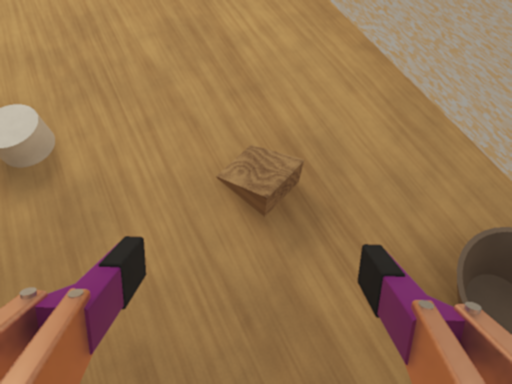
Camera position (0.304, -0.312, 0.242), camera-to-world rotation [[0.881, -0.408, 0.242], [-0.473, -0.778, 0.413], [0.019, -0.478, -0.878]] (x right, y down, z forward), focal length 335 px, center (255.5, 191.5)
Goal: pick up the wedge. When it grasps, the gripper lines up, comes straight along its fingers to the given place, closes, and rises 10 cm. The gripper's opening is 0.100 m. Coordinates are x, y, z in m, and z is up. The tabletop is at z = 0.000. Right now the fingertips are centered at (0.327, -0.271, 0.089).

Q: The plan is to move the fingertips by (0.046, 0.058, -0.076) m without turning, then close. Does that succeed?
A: No.
